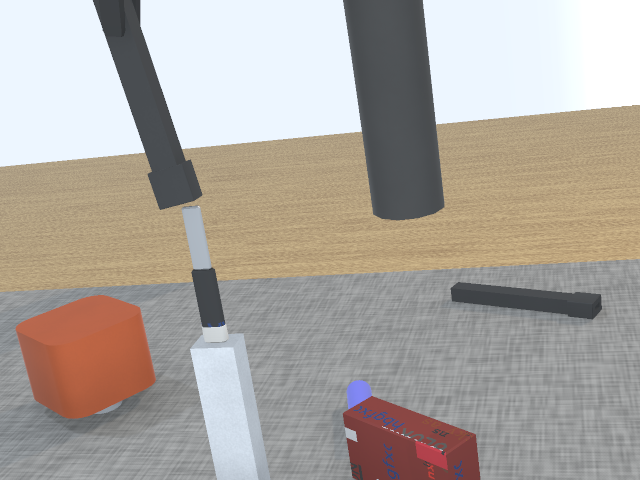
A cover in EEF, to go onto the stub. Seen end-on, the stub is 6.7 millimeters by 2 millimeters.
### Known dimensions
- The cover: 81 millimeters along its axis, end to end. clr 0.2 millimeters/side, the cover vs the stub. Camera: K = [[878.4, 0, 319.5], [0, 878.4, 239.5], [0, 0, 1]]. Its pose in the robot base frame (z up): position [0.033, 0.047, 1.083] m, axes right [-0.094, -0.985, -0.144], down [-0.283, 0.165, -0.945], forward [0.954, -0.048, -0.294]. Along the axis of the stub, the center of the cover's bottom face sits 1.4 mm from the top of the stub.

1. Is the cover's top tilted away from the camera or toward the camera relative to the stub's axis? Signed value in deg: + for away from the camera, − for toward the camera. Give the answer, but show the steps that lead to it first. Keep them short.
If it were straight, the cover would be seen about 77° from end-on
It's seen about 83° from end-on
Its top leans 83 - 77 = 6° away from the camera, so its lower end points toward the camera
Final answer: 6
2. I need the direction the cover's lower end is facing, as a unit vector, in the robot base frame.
[-0.10, -0.14, -0.99]
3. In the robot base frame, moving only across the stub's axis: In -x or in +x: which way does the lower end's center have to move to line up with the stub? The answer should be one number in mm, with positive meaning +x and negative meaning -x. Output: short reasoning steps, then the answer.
Move right ≈ 2.8 mm, along [0.10, -1.00, 0.00]
Move away from the camera ≈ -2.0 mm, along [1.00, 0.10, 0.00]
x: 2.8 × 0.1 + -2.0 × 1.0 = -1.7 mm
Final answer: -1.7
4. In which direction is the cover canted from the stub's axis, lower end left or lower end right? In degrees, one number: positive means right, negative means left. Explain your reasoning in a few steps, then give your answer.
Lower end at (181, 202)
50 mm back along its center line: (133, 60)
If it were straight, that would be at (152, 56)
The difference has a component of 20.0 px left
At about 3.07 px/mm, that's 20.0 / 3.07 = 6.5 mm
Its top leans asin(6.5 / 50) = 7° that way, so its lower end points right
Final answer: 7
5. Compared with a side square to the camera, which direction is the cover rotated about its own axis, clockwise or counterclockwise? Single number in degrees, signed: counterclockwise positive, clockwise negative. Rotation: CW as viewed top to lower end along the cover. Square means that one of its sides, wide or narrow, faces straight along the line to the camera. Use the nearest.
-26
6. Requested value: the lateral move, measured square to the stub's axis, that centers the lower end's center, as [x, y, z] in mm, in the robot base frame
[-1.7, -2.9, 0.0]
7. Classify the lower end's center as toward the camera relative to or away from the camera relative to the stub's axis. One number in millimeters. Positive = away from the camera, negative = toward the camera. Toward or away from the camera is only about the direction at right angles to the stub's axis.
2.0
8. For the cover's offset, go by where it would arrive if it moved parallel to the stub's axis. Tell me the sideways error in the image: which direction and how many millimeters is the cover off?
Left, 2.8 mm
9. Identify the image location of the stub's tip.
(190, 206)
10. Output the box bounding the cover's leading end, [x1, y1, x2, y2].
[159, 195, 203, 210]
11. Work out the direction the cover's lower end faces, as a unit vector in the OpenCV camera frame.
[0.29, 0.94, 0.20]
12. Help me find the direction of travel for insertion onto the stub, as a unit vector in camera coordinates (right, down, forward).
[0.14, 0.94, 0.29]
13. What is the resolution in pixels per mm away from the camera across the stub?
0.7
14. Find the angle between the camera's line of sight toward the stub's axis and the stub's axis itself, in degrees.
76°
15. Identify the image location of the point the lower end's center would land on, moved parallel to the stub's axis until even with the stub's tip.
(182, 206)
